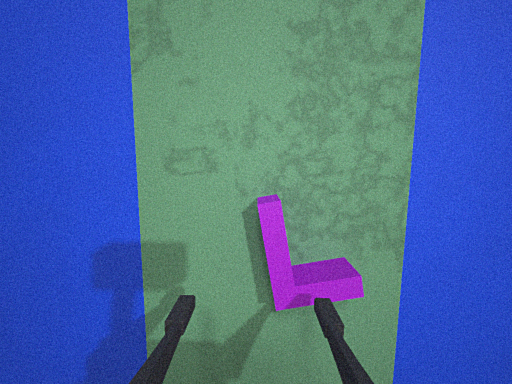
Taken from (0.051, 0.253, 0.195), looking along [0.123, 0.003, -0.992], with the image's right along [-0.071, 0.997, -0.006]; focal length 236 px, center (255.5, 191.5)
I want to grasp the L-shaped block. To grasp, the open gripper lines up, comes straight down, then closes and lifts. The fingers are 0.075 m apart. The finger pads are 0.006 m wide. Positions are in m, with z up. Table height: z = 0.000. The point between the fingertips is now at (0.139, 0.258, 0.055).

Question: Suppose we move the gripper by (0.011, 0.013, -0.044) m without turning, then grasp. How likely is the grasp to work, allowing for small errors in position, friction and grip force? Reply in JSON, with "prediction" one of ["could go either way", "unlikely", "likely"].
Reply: {"prediction": "unlikely"}

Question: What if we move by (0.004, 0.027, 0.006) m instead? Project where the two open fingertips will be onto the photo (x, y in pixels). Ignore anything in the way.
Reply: (237, 316) and (360, 319)

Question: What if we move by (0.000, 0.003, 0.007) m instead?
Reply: (197, 308) and (321, 310)
